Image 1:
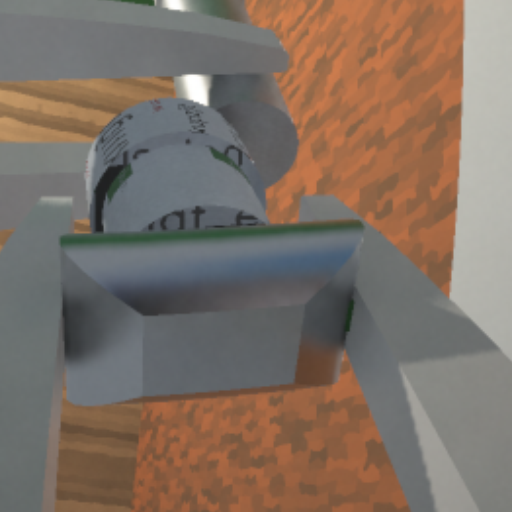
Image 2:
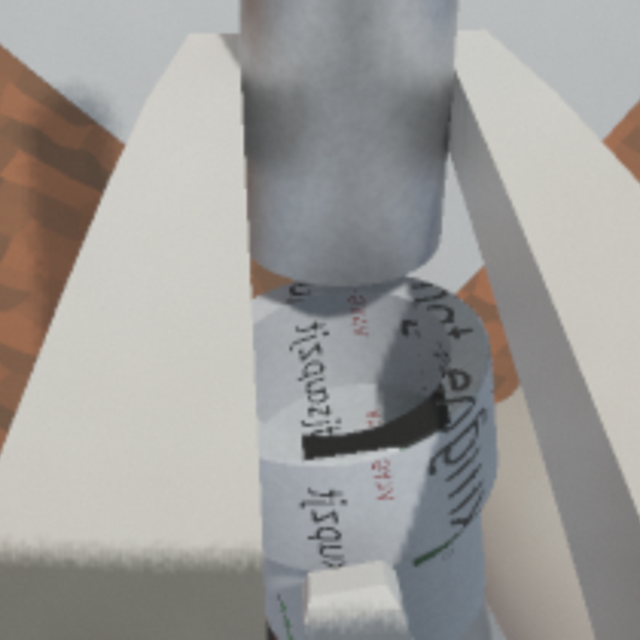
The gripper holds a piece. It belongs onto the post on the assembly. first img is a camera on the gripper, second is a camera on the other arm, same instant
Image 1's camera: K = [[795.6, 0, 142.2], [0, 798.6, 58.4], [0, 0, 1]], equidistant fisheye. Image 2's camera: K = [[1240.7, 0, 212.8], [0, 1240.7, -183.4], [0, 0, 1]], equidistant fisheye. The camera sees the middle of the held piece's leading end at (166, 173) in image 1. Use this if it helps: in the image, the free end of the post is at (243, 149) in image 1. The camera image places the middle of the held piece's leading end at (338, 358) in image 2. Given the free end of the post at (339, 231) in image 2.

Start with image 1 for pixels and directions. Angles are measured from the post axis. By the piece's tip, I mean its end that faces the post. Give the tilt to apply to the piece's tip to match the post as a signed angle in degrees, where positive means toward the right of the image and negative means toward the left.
+5°

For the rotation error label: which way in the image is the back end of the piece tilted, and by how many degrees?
Right, 5°

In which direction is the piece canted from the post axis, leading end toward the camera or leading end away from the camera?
Away
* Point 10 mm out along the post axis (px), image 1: (254, 187)
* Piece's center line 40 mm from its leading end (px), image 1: (215, 329)
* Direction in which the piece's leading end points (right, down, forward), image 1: [-0.11, -0.30, 0.95]
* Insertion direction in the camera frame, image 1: [-0.05, -0.46, 0.89]
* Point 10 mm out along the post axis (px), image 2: (334, 322)
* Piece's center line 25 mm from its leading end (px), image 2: (368, 551)
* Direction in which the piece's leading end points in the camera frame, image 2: [-0.17, -0.95, -0.25]
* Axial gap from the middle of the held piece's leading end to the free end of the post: 5 mm
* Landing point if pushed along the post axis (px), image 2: (340, 311)
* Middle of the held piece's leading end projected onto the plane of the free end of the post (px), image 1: (163, 155)

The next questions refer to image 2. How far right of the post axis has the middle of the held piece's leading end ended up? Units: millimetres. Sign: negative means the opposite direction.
0

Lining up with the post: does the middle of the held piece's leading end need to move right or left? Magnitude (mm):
0 mm
